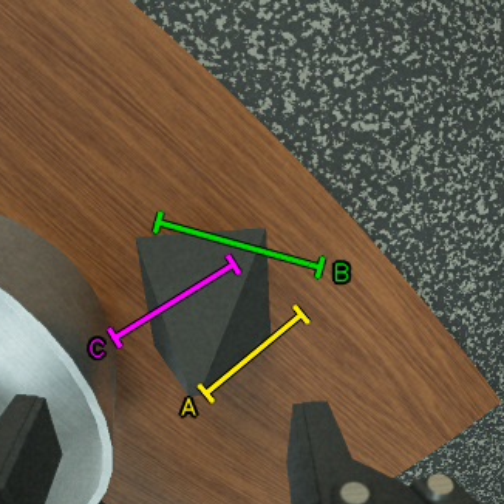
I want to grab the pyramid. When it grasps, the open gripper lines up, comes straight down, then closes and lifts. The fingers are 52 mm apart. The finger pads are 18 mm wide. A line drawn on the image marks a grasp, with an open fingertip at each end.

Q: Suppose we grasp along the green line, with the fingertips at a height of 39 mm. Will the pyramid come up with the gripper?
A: No
